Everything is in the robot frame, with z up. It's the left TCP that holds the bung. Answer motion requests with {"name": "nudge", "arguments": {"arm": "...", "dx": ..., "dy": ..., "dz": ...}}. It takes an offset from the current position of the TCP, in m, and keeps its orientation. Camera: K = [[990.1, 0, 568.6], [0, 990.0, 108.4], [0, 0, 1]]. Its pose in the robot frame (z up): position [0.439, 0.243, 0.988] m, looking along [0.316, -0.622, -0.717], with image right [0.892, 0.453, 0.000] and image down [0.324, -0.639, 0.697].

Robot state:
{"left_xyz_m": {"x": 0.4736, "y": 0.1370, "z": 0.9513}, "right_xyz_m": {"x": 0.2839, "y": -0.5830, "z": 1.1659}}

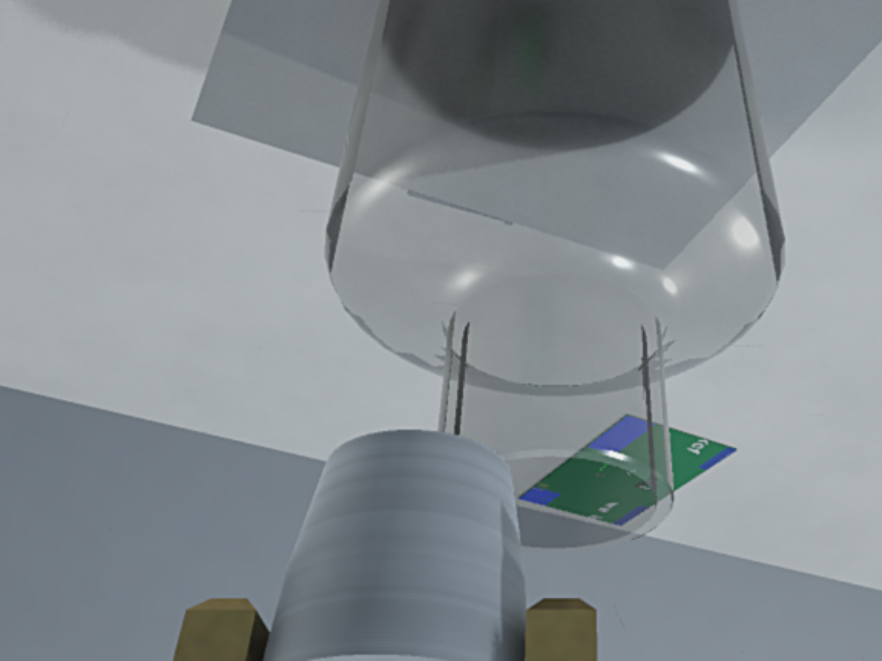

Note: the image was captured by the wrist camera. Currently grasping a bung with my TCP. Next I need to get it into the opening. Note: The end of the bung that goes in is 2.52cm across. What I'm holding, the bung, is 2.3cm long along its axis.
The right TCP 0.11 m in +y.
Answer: {"name": "nudge", "arguments": {"arm": "right", "dx": 0.0000, "dy": 0.1100, "dz": 0.0000}}

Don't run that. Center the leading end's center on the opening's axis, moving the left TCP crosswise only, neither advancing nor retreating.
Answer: {"name": "nudge", "arguments": {"arm": "left", "dx": 0.0185, "dy": -0.0028, "dz": 0.0000}}
